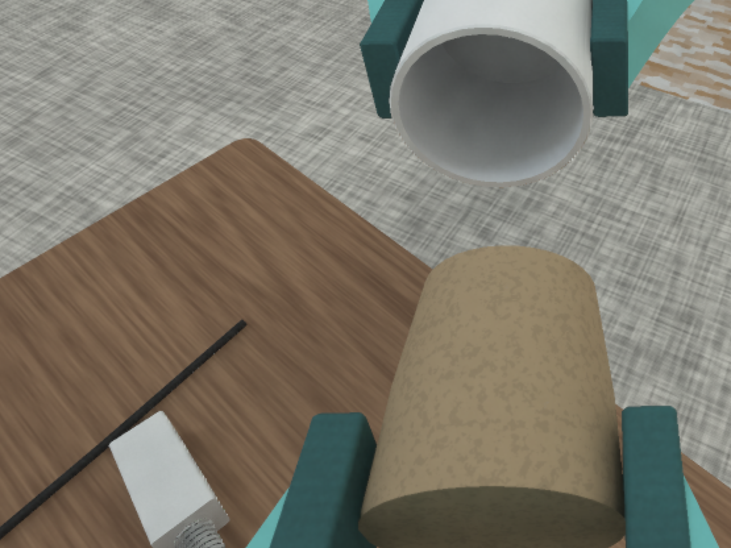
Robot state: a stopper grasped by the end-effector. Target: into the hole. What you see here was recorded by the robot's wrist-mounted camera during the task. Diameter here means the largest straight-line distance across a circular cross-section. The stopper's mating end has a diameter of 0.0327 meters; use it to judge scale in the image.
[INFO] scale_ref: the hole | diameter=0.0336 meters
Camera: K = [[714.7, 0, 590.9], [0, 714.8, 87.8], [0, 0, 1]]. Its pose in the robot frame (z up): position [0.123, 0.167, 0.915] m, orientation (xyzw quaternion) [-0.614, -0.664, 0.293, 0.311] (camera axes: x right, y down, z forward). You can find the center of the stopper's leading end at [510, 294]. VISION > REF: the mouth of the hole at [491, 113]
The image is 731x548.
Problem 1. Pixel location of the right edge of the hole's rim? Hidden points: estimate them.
[582, 126]
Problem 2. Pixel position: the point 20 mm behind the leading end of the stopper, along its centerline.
[502, 418]
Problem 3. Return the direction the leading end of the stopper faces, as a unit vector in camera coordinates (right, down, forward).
[-0.02, -0.69, 0.72]
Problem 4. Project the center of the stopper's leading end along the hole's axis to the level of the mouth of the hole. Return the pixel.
[523, 182]
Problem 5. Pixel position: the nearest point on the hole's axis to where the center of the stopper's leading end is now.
[471, 221]
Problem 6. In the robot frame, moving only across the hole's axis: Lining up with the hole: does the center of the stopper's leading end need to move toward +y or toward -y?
-y
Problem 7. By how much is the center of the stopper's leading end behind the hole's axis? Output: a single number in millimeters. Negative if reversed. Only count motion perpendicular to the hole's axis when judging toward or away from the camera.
16
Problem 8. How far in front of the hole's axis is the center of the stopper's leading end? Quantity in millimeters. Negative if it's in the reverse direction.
-16
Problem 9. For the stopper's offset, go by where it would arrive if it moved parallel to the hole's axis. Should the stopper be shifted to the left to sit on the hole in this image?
Yes
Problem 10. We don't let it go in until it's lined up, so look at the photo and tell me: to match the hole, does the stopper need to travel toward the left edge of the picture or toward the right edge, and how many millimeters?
Toward the left edge, 8 mm
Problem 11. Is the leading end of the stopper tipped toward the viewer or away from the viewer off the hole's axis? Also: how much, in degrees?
8 degrees toward
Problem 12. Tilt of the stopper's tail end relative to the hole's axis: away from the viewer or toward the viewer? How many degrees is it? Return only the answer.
8 degrees away
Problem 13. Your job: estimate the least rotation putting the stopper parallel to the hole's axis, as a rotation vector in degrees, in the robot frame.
[1, -9, -1]
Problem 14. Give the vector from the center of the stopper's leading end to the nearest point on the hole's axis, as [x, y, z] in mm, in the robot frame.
[-1.1, -5.8, 16.6]
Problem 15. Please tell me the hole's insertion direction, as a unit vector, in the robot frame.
[-1.00, -0.05, -0.08]
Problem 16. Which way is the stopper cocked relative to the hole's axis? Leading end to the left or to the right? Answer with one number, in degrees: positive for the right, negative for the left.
-3
